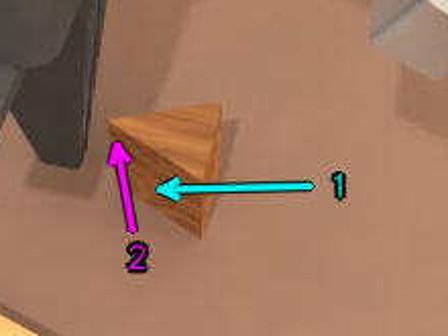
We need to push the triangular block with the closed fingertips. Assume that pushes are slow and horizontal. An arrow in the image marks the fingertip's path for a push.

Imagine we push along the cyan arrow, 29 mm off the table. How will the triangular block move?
It slides, and turns clockwise by about 55° (seen from above).
